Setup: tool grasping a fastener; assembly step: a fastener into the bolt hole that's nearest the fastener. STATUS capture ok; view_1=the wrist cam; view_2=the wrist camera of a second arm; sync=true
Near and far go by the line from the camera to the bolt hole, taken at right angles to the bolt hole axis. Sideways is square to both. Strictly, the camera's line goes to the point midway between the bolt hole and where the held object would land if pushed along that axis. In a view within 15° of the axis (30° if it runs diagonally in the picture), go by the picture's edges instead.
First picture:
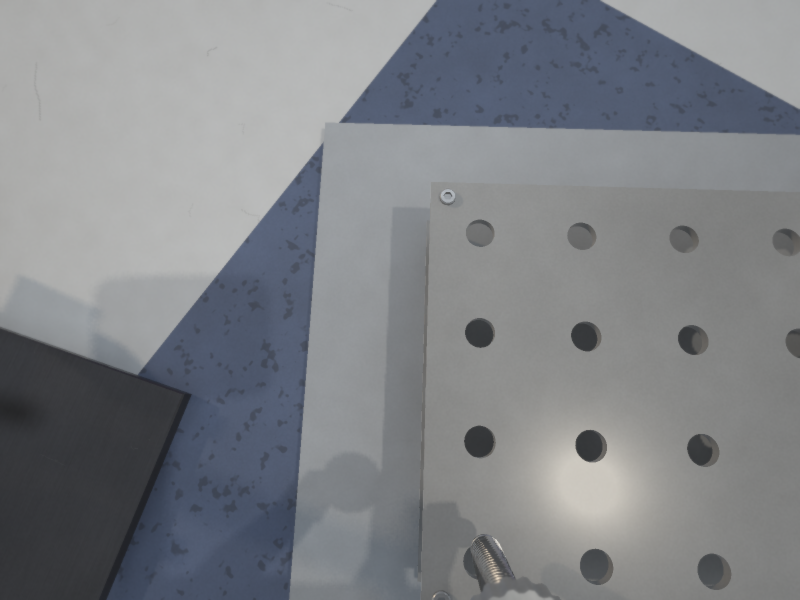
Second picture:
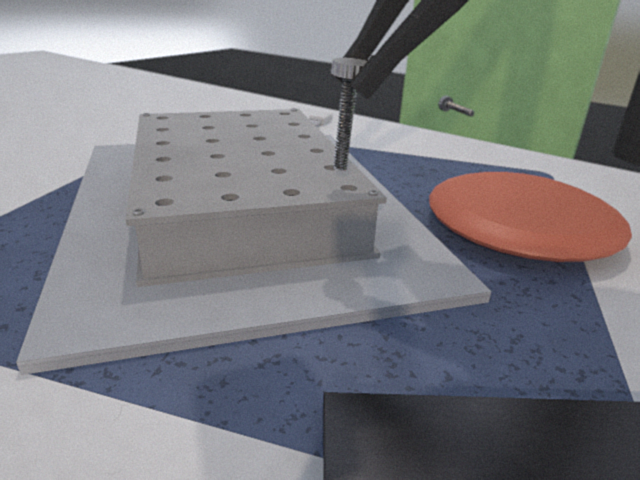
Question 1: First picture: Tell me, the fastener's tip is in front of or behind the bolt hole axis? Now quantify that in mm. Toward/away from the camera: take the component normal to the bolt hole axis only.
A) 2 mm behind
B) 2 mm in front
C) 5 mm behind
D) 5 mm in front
D
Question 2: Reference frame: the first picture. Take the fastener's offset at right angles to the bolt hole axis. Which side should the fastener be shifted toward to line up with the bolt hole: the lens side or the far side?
the far side
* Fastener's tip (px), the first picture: (485, 549)
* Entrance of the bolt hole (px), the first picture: (479, 561)
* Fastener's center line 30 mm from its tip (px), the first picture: (501, 594)
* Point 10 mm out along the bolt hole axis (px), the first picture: (485, 572)
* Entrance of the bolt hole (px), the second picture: (348, 187)
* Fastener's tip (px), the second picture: (339, 168)
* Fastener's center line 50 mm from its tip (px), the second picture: (351, 71)
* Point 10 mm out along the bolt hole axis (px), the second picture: (350, 170)
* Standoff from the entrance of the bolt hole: 12 mm
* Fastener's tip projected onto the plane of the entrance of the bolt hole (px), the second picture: (338, 188)
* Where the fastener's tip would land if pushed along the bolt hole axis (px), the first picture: (478, 538)
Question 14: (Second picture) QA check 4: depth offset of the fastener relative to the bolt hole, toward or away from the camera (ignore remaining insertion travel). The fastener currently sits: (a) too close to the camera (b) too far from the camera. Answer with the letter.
a
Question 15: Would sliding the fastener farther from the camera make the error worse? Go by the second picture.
No
